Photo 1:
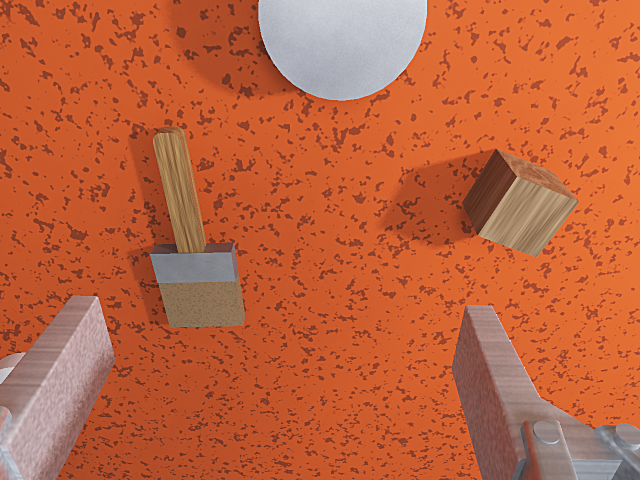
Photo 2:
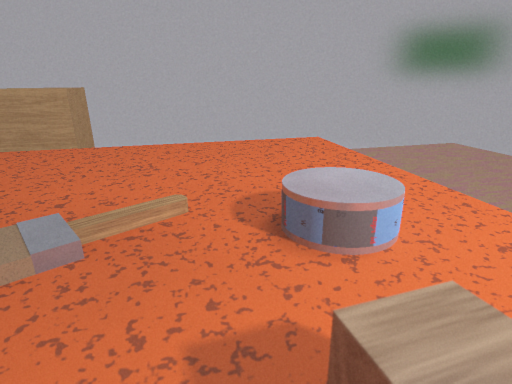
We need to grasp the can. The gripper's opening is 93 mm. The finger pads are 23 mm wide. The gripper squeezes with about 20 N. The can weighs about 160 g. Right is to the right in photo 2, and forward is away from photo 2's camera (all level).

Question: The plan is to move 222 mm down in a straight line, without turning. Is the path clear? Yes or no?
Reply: No
